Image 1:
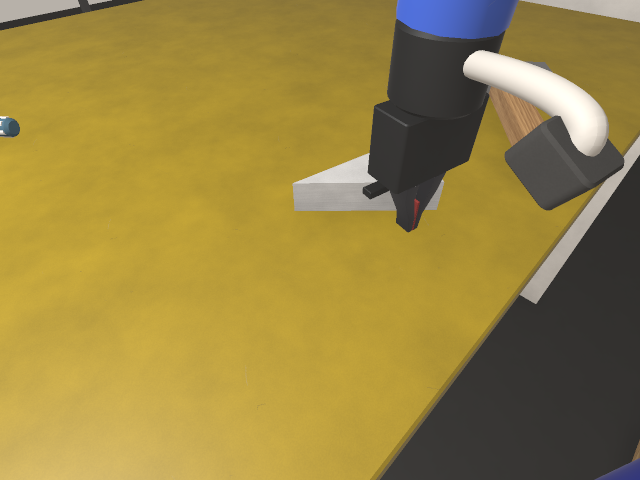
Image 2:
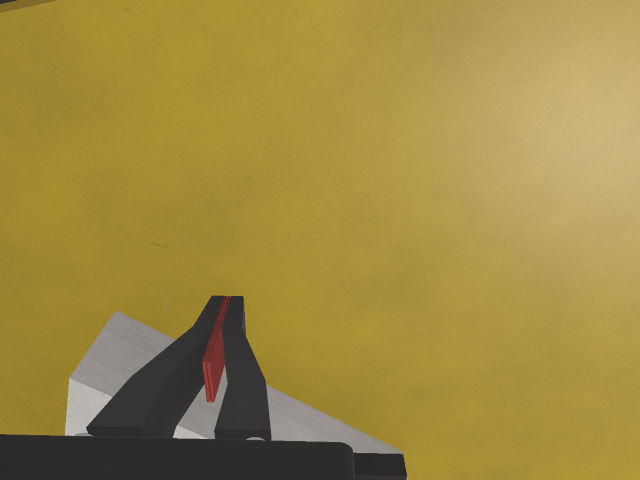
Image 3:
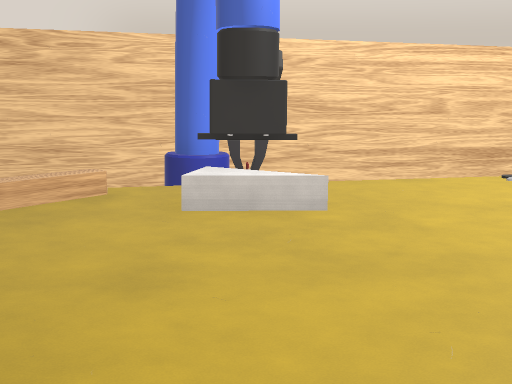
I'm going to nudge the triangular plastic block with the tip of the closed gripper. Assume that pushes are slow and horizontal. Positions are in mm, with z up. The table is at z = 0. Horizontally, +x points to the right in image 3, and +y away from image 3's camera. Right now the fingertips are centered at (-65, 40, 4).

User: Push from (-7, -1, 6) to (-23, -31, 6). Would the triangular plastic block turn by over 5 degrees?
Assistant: Yes
